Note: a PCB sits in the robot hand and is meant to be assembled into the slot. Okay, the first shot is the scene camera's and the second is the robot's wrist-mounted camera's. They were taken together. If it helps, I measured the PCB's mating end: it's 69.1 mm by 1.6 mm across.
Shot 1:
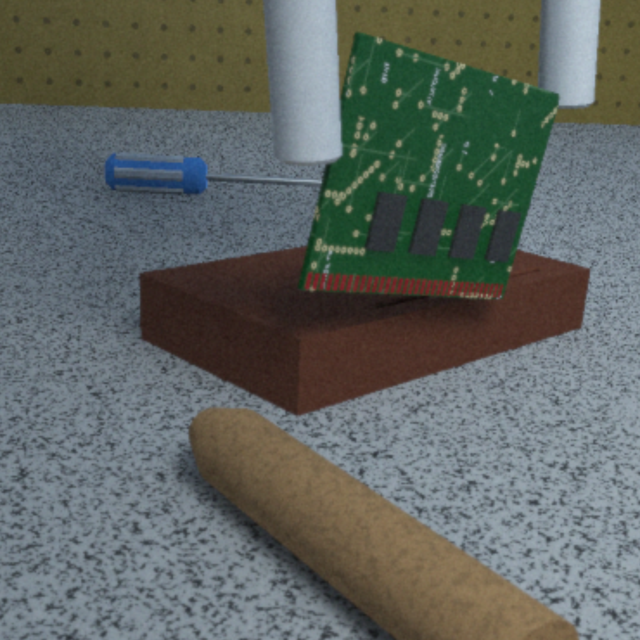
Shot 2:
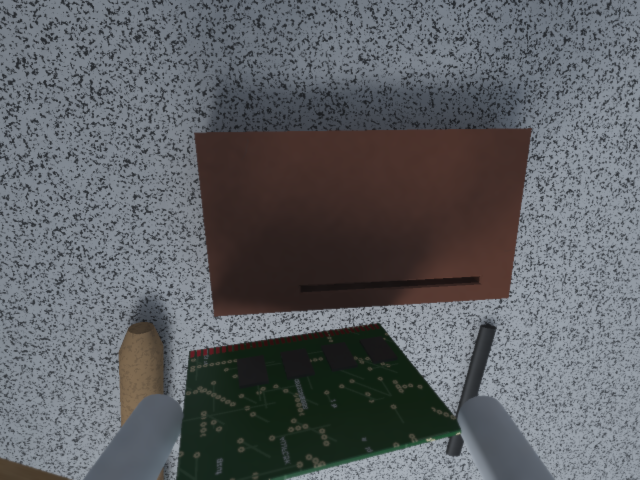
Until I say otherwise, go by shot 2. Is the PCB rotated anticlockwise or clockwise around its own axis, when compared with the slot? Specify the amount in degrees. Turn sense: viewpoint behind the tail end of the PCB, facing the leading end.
Clockwise, 1.4°
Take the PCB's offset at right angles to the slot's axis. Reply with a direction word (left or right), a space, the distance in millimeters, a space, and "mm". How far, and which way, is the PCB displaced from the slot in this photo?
left 42 mm
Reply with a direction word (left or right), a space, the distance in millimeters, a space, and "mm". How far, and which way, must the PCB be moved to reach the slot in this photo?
right 42 mm
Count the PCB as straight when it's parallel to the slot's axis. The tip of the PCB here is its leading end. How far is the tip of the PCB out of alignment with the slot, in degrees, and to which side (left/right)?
8.9 degrees, left
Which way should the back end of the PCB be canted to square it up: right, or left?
It should be canted left.
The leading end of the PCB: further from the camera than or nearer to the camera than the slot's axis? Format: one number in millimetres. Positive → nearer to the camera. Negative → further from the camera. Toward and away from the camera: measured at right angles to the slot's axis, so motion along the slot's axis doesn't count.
-3
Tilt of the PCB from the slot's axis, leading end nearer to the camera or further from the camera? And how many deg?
Nearer, 6.5°
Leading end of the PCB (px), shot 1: (410, 294)
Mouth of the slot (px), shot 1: (465, 285)
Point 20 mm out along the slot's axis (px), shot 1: (473, 212)
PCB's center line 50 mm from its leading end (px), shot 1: (467, 74)
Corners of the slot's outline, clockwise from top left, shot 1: (372, 304), (537, 267), (544, 269), (380, 307)
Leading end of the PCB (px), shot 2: (291, 337)
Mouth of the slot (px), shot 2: (392, 284)
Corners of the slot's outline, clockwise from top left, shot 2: (301, 286), (479, 276), (478, 282), (301, 293)
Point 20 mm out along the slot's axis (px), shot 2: (410, 308)
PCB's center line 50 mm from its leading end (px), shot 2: (333, 457)
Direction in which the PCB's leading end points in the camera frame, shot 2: [-0.28, -0.31, 0.91]
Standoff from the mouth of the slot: 7 mm
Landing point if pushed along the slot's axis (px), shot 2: (290, 327)
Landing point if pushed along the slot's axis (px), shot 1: (408, 324)
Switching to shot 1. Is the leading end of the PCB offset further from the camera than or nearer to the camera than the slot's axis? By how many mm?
Nearer, 40 mm
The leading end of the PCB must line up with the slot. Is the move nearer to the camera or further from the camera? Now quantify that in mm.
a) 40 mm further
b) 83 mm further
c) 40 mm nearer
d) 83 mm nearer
a
